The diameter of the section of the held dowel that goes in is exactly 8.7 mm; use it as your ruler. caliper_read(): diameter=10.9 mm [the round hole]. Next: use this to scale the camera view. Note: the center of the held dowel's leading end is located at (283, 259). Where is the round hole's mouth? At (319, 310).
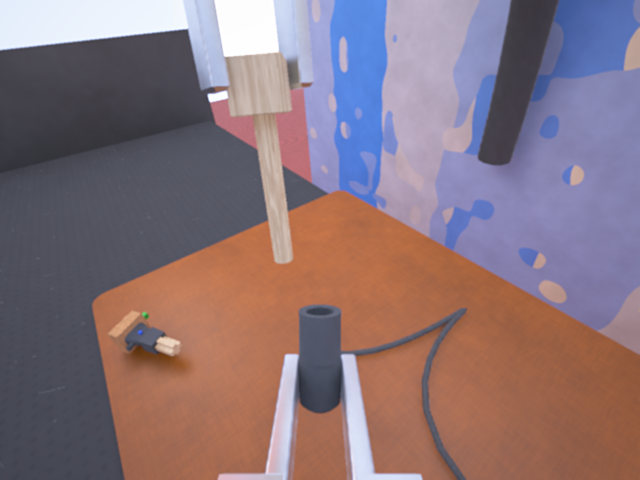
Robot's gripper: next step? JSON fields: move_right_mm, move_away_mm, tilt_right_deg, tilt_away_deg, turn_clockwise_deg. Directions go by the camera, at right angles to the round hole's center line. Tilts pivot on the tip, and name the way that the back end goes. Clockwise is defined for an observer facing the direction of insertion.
{"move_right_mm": 15.3, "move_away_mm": -25.0, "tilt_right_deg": 6, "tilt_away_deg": 18, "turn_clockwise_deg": 0}

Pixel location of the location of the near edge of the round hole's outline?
(320, 315)

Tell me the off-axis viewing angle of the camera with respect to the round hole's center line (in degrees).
72°

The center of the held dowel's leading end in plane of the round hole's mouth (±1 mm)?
No

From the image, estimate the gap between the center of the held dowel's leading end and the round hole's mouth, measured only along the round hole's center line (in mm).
16.9 mm

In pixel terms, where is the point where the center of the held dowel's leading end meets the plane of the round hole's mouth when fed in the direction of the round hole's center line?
(284, 294)
